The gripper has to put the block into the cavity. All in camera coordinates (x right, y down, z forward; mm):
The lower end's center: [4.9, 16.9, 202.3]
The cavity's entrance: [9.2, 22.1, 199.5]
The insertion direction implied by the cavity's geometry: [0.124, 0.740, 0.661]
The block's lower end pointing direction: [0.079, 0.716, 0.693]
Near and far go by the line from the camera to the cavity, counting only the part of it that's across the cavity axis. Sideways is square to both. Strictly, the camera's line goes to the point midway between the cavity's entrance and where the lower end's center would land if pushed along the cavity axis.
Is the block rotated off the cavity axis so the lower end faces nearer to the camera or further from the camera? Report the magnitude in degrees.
further, 2°
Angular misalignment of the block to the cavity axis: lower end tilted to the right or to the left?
left
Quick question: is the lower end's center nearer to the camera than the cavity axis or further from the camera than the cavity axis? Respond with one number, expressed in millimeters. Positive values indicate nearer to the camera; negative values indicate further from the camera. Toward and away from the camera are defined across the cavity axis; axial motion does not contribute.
-5.9
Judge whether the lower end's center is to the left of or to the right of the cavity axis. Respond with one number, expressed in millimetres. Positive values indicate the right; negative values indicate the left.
-3.6
